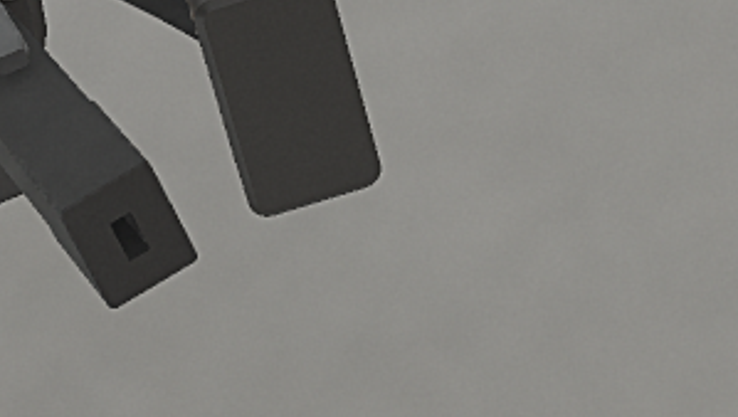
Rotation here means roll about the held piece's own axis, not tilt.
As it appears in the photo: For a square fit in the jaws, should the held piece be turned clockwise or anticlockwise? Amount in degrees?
7° clockwise
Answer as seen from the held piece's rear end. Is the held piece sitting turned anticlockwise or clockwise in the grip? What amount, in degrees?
7° clockwise
